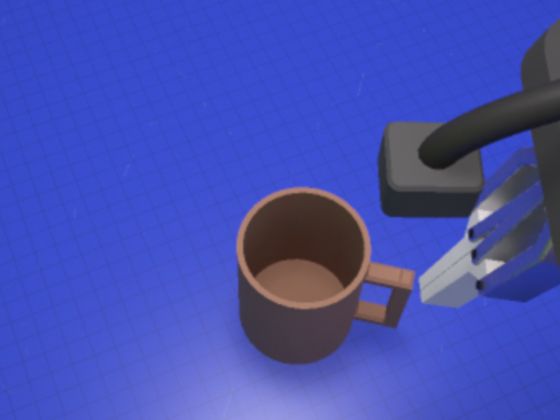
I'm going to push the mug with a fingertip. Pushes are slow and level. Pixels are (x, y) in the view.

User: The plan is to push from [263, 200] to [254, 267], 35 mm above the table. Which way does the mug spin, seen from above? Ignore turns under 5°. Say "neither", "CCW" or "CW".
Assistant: CCW
